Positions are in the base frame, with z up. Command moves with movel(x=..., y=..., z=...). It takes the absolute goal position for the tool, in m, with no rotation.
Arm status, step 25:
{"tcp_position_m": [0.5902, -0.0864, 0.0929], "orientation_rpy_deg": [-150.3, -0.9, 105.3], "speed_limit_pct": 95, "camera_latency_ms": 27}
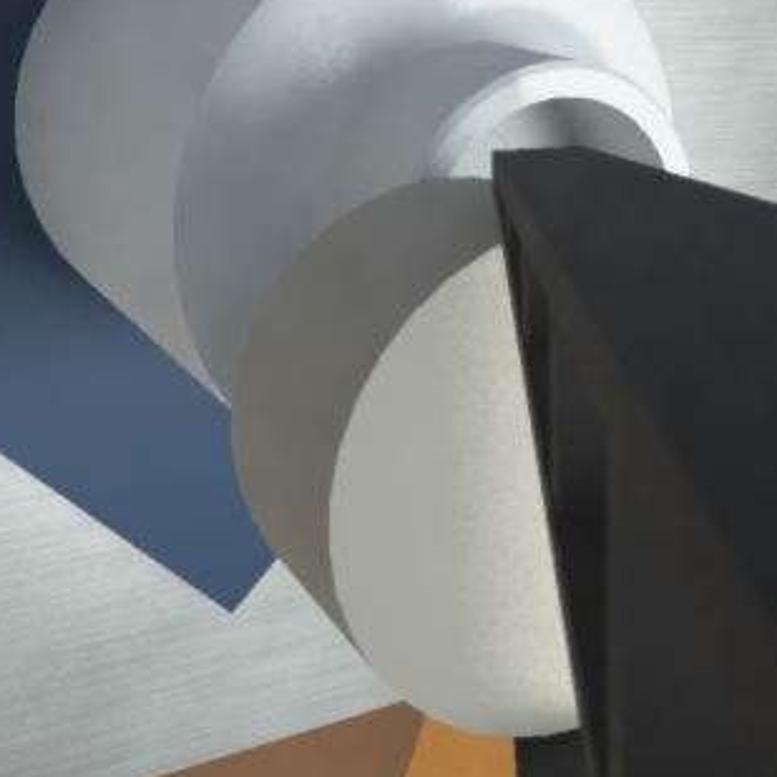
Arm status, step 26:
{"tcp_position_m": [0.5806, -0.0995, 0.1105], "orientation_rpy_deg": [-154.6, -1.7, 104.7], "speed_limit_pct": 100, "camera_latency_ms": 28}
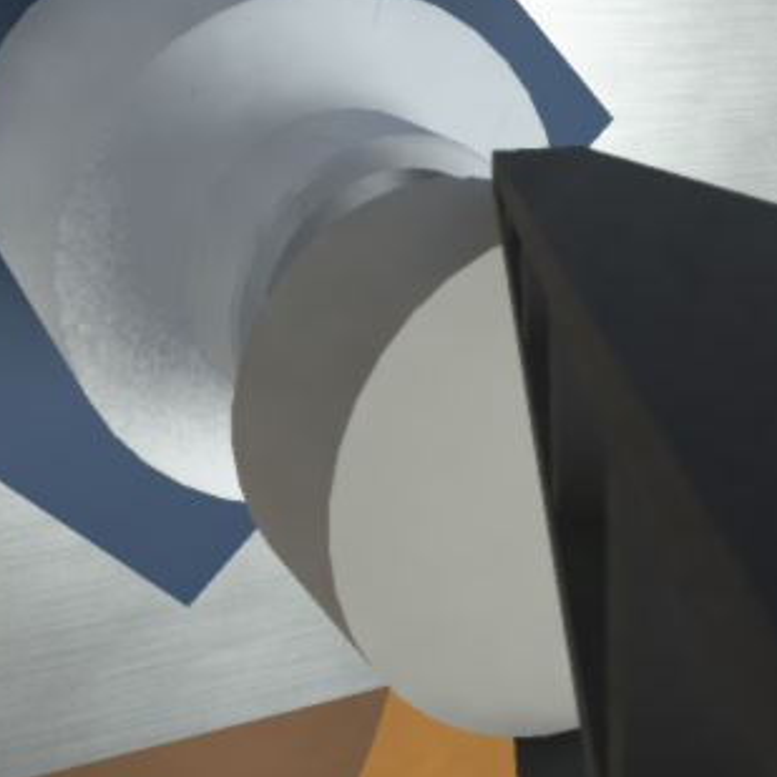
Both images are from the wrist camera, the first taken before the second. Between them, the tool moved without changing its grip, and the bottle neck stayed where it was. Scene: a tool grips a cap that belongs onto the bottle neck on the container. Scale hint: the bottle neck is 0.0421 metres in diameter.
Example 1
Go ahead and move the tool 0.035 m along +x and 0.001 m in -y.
movel(x=0.6156, y=-0.1005, z=0.1105)
